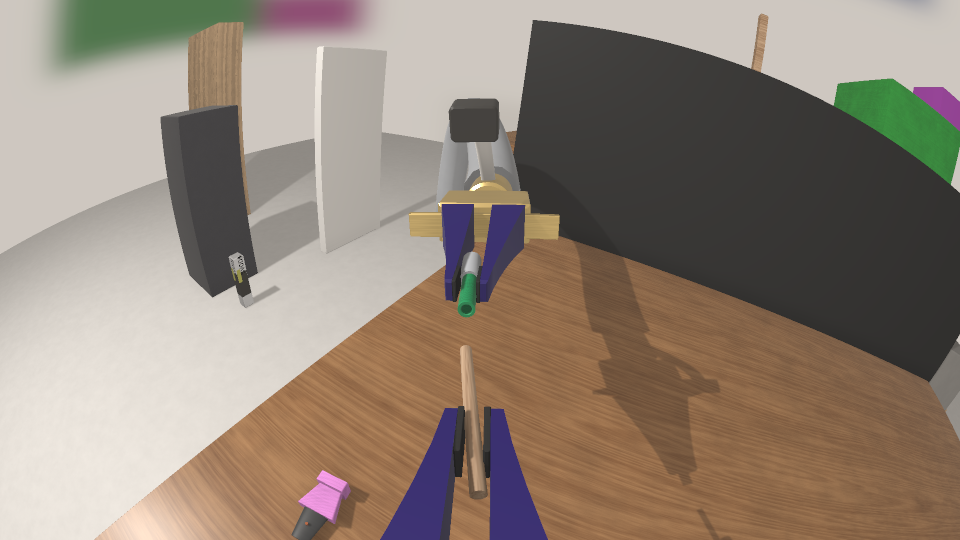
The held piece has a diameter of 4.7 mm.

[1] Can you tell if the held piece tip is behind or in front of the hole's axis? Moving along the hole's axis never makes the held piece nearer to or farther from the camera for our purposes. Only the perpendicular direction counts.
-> behind

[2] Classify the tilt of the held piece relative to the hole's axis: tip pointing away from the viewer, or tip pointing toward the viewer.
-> away
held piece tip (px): (465, 349)
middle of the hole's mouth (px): (466, 309)
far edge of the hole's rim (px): (465, 314)
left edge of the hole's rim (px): (460, 309)
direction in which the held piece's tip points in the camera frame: [-0.08, -0.39, 0.92]
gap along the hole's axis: 29.7 mm
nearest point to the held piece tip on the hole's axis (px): (462, 347)
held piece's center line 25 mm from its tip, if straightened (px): (461, 393)
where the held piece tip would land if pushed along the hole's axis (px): (469, 311)
